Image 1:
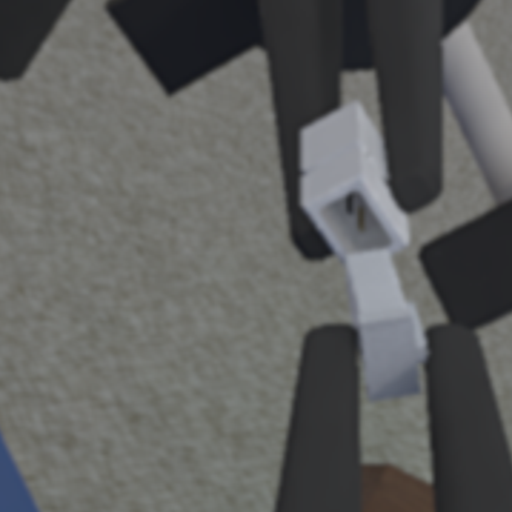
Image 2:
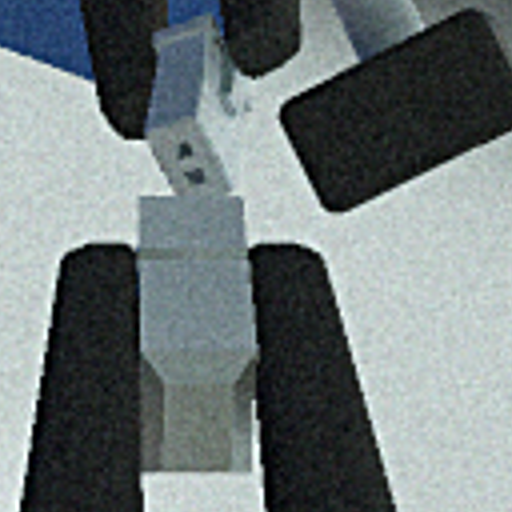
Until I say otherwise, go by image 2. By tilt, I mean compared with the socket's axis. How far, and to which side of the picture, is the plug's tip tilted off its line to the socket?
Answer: 6° to the left
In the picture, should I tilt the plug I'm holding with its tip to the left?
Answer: No
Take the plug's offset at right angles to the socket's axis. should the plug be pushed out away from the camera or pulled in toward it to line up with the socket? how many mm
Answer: pushed out away from the camera, 1.7 mm
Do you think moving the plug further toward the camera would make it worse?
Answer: Yes
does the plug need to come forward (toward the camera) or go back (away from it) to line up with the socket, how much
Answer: back, 1.7 mm
